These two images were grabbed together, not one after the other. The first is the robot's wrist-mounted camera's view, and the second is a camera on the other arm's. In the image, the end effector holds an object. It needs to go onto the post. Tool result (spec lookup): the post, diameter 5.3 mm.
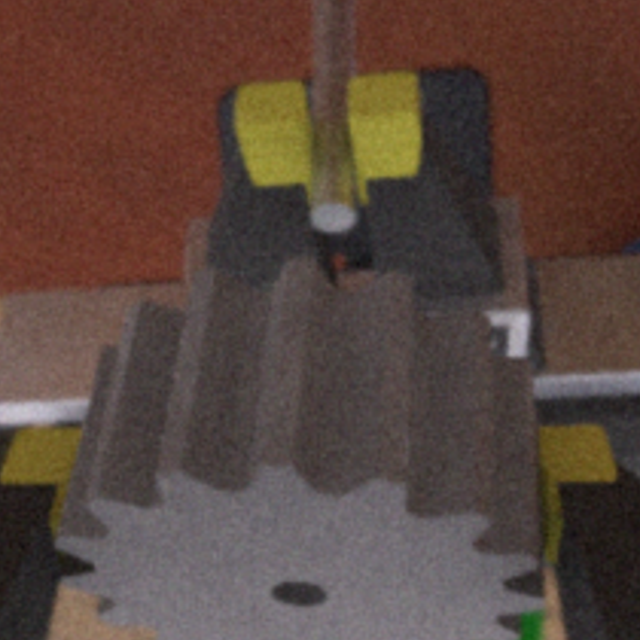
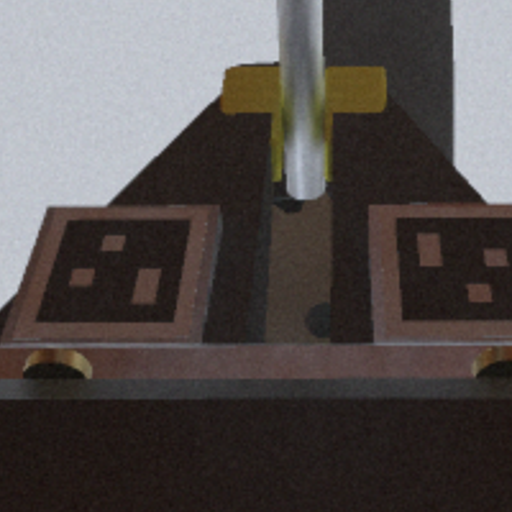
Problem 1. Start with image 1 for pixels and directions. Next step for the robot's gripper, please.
Swing the object's rear end 4 deg to the right and 6 deg further from the camera, pivoting on its leading end. Shift the object 1.7 mm to the right and 4.4 mm nearer to the camera. Then push it straight on.
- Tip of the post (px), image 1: (333, 218)
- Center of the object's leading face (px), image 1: (316, 409)
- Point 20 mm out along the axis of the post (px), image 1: (332, 364)
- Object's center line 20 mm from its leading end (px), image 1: (301, 570)
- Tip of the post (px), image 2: (306, 186)
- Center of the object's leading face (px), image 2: (325, 320)
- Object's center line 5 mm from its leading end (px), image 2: (327, 337)
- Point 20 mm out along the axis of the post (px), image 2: (310, 283)
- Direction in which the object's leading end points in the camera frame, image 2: [-0.06, -0.72, -0.69]
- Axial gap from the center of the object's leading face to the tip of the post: 23.2 mm
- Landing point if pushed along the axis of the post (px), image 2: (322, 208)
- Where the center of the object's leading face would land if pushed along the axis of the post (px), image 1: (318, 241)
